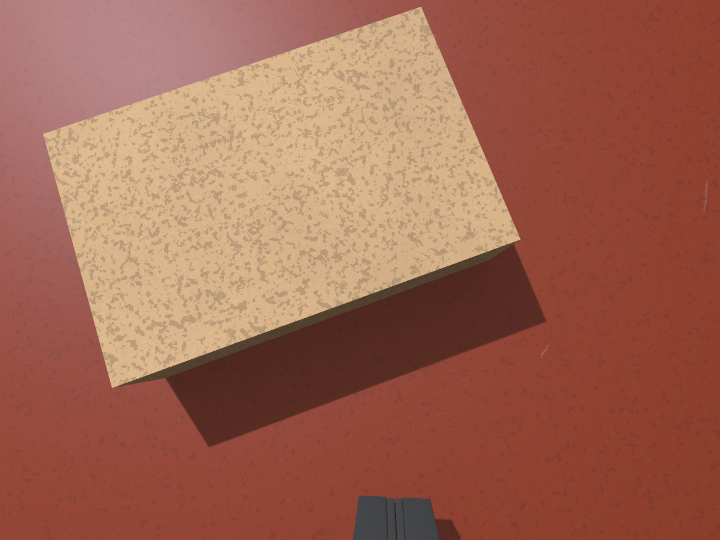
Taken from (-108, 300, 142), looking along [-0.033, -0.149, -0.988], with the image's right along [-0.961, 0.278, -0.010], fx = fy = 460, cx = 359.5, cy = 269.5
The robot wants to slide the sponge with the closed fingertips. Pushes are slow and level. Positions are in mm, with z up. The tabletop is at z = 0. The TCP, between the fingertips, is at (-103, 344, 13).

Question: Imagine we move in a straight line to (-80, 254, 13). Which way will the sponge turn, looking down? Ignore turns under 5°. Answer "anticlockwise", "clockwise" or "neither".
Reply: clockwise

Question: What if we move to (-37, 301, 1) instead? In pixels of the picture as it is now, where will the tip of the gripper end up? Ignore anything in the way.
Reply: (133, 413)

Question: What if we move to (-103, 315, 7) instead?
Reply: (362, 398)

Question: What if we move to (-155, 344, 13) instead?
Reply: (579, 453)

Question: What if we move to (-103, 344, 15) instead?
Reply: (393, 513)
